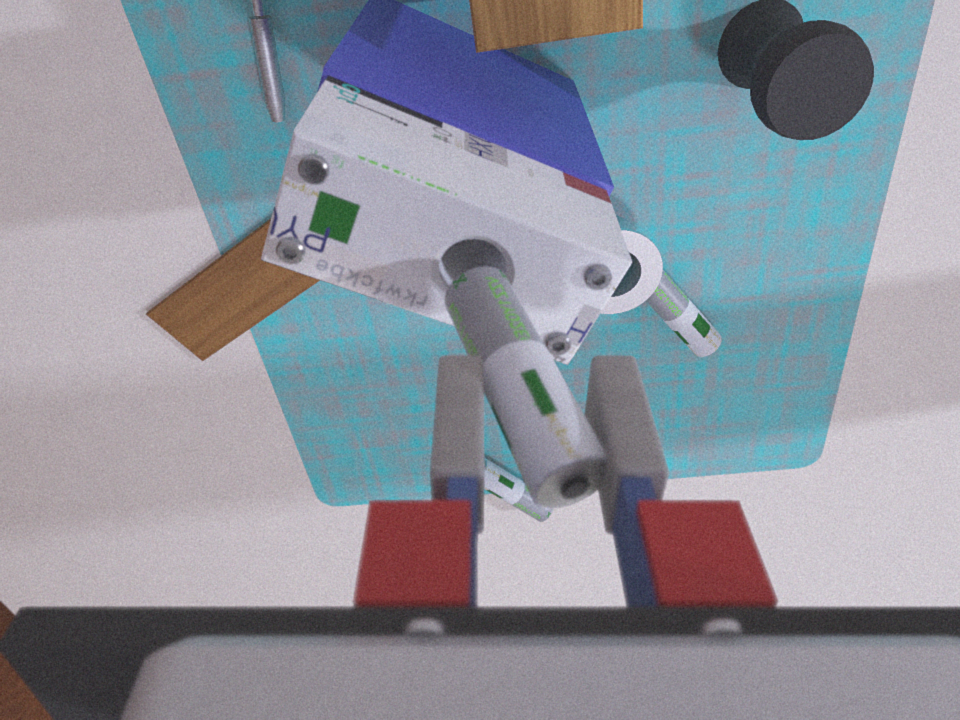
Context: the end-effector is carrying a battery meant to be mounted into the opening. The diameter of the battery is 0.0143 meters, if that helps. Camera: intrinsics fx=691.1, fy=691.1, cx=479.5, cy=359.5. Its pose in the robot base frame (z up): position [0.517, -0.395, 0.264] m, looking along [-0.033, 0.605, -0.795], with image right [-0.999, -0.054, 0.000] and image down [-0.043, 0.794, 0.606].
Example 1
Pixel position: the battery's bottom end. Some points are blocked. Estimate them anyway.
x=476, y=292
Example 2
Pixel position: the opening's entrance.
x=472, y=273
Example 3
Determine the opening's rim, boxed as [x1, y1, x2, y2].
[438, 242, 507, 302]
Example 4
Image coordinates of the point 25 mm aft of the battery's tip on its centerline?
x=518, y=376
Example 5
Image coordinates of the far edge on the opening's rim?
x=472, y=302
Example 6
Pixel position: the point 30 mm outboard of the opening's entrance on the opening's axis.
x=471, y=357
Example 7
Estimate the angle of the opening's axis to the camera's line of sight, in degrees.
30
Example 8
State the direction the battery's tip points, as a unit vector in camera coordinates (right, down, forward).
[-0.32, -0.69, 0.64]
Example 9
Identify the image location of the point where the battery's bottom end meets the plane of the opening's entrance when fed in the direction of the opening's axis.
x=476, y=280
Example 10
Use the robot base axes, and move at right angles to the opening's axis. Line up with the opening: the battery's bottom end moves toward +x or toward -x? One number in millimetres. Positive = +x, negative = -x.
0.9
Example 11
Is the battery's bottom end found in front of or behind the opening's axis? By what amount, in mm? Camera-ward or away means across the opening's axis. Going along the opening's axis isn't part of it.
1.8 mm behind
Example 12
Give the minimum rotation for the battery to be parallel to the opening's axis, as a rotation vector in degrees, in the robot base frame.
[8, 19, 0]
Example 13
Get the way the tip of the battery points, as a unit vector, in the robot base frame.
[0.33, -0.14, -0.93]
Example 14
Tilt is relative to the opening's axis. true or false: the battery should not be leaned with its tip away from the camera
false
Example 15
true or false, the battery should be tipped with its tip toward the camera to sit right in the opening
false
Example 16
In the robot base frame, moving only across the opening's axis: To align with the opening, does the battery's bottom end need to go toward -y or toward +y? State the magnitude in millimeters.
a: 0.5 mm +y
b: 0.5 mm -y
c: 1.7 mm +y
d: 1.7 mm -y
d
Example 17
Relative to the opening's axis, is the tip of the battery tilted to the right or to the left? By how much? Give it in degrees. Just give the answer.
19° left
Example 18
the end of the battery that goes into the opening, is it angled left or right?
left
